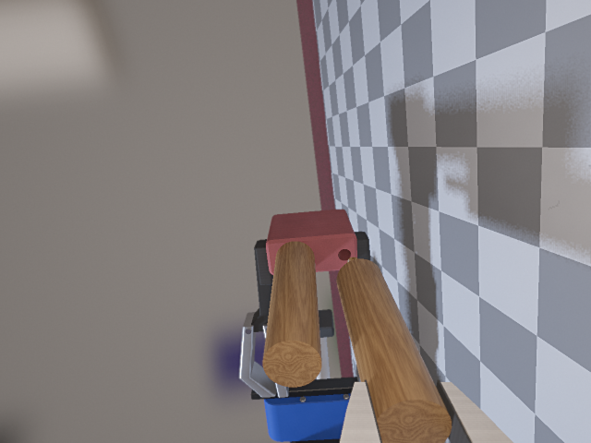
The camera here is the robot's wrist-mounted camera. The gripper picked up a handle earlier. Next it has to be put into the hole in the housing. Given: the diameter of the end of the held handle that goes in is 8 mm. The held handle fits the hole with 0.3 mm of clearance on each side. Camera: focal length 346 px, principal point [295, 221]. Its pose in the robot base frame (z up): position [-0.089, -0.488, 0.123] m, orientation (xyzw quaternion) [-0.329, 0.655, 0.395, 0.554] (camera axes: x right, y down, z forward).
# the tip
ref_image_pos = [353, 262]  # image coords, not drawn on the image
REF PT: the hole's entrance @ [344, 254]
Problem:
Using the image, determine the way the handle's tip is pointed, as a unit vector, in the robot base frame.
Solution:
[0.73, 0.68, -0.12]

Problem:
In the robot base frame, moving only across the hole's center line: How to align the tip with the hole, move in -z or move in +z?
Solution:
+z

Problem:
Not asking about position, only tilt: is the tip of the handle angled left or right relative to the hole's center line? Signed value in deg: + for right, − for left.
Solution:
-1

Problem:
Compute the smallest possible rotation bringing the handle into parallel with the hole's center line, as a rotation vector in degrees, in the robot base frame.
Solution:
[-1, 1, -1]

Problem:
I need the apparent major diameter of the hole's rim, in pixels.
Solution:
13

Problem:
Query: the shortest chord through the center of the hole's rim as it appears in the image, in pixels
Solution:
12

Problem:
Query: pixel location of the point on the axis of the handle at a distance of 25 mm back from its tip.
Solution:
[360, 281]

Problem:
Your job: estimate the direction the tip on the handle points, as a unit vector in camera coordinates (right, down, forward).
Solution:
[0.00, -0.33, 0.94]

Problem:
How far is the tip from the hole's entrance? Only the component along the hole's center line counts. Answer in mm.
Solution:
10.8 mm

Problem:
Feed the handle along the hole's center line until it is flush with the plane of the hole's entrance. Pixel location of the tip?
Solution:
[350, 254]
